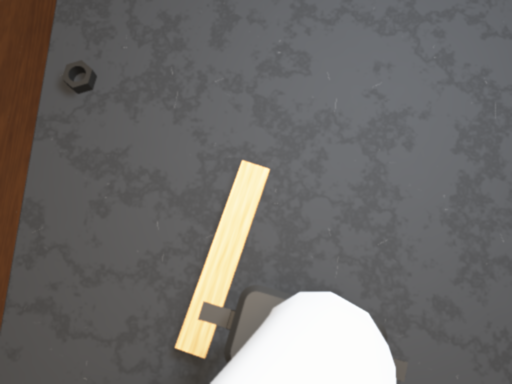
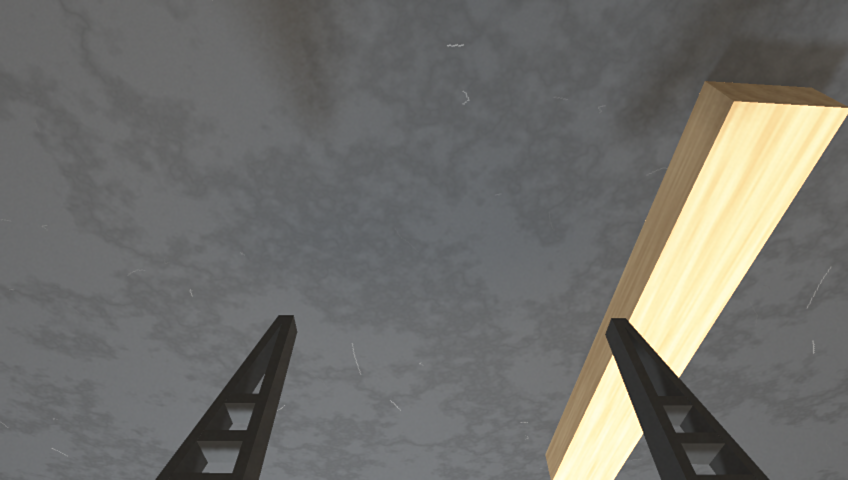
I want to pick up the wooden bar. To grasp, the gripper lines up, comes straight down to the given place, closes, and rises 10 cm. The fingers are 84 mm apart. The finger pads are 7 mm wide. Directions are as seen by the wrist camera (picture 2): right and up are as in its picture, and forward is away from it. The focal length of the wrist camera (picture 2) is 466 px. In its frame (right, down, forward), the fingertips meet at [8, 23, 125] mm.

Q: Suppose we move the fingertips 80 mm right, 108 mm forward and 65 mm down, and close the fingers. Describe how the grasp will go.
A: It's held firmly, and lifts cleanly.

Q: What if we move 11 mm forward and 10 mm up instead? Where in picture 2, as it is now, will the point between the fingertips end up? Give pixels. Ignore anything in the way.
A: [450, 283]

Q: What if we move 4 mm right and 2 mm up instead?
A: [469, 315]
